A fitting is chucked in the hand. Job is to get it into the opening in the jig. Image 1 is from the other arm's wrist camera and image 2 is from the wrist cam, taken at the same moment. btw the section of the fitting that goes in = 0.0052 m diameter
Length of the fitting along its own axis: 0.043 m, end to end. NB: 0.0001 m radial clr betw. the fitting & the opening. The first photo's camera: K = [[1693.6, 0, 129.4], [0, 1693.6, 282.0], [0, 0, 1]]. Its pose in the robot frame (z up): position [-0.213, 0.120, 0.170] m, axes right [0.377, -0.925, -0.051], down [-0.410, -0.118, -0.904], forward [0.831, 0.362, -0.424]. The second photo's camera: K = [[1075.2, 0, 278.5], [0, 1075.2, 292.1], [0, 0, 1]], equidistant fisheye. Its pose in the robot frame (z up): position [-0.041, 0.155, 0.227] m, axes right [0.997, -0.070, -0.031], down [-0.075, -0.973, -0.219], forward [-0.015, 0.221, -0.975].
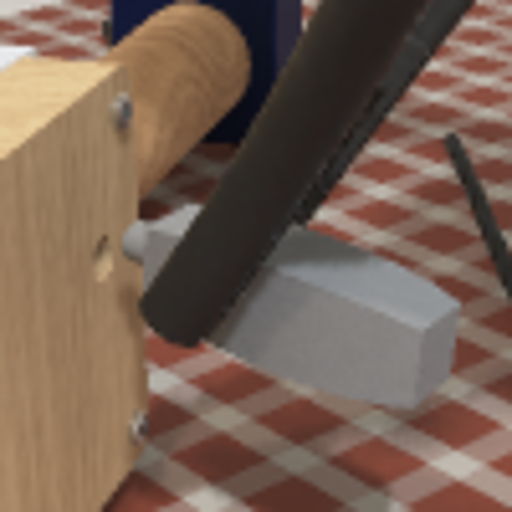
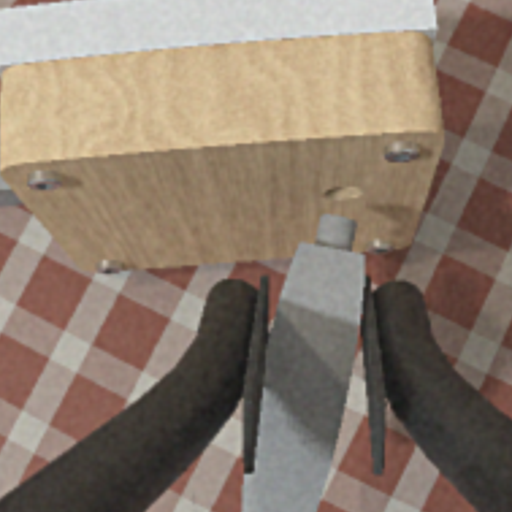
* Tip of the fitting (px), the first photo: x=133, y=240
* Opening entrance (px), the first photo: x=102, y=258
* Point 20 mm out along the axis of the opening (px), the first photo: x=252, y=277
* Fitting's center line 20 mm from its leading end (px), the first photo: x=266, y=290
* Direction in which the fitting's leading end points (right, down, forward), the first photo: [-0.79, -0.31, 0.53]
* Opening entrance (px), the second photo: x=342, y=193
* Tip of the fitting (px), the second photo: x=339, y=219
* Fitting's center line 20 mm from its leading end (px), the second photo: x=309, y=361
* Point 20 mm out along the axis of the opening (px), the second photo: x=354, y=331
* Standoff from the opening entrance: 5 mm
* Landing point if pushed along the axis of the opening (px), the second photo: x=336, y=186
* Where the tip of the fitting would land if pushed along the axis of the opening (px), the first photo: x=98, y=236

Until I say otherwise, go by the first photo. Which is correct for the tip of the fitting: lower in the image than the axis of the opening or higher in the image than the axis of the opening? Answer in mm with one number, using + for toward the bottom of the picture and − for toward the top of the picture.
-3

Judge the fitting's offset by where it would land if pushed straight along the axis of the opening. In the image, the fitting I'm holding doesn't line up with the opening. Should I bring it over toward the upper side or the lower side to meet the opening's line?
lower

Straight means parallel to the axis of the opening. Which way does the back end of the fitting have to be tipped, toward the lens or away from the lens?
Away from the lens

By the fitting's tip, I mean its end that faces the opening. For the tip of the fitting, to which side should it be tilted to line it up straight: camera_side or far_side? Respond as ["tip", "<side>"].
["tip", "camera_side"]

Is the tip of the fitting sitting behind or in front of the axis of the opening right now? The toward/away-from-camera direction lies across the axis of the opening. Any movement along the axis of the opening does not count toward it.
In front

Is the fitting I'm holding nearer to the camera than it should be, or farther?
It's nearer than it should be.

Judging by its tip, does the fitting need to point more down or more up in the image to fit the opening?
down
